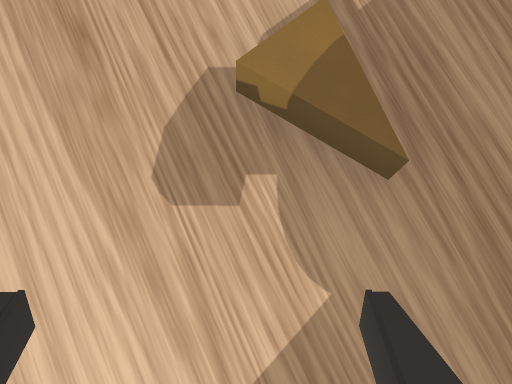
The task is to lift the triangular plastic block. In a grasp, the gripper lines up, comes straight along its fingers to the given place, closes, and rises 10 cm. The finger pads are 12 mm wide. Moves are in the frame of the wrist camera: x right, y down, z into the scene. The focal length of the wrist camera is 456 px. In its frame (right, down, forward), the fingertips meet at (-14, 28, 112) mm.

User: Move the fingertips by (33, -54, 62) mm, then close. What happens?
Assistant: It's held firmly, and lifts cleanly.

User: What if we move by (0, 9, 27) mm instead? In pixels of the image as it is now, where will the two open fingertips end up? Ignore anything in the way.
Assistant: (74, 315) and (341, 315)

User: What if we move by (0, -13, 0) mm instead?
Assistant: (30, 253) and (361, 254)
